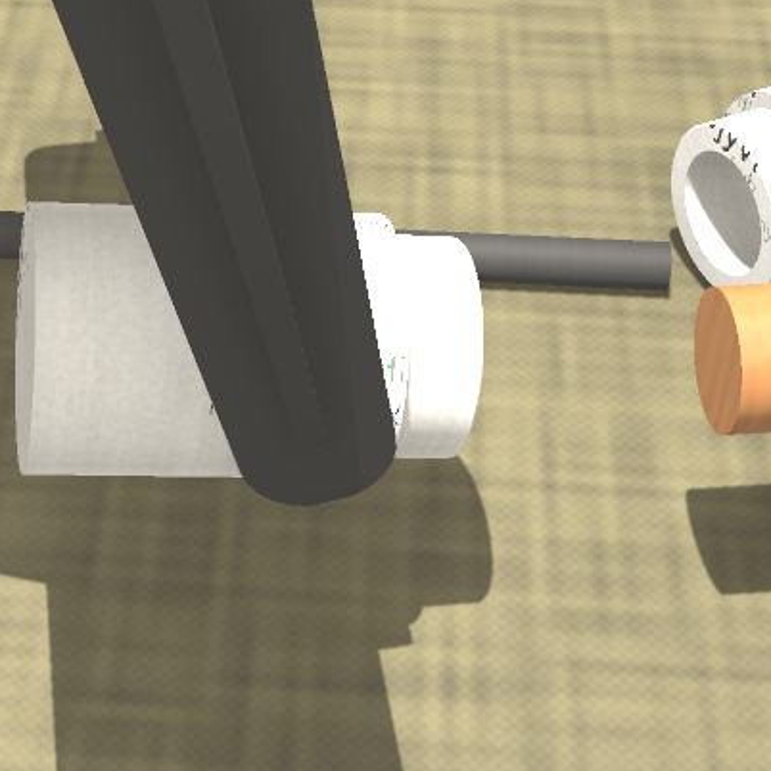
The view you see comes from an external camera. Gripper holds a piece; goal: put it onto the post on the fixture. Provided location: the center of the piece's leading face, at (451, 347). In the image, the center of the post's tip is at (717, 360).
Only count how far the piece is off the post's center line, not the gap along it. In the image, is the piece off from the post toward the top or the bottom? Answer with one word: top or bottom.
top
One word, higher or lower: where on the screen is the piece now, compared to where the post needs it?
higher
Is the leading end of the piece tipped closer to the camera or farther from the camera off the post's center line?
farther
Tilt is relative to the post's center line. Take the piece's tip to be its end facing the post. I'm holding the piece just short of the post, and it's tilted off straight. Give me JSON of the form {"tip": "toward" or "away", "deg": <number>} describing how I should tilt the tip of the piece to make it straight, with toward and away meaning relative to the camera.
{"tip": "toward", "deg": 6}
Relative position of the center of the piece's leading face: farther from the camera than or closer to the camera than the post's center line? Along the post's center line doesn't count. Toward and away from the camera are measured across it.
farther
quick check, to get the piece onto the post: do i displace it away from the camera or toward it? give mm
toward the camera, 4.5 mm
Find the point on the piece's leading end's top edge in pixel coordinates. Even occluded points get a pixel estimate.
(452, 237)
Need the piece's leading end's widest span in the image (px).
221 px
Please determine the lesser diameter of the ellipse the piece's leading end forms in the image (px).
63 px
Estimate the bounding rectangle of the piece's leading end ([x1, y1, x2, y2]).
[421, 237, 484, 458]
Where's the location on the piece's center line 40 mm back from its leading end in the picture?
(103, 339)
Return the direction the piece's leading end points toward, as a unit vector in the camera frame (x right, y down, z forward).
[0.99, 0.03, 0.15]
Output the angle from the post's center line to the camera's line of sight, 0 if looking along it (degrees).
72°
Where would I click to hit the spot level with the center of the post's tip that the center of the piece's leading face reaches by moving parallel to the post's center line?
(702, 332)
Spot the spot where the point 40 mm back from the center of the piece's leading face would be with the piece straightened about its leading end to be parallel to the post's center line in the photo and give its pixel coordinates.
(101, 368)
